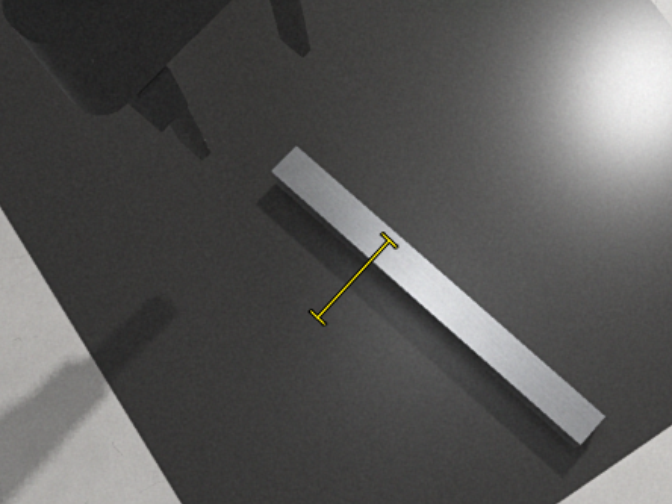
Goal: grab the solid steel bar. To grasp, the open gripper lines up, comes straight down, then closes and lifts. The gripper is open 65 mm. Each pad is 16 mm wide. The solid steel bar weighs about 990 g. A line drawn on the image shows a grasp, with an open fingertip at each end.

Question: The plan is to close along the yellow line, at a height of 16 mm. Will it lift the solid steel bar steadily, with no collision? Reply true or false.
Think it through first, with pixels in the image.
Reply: Open fingertips: (317, 317) and (389, 240)
Way in: a finger hits the solid steel bar at (385, 224).
Answer: false
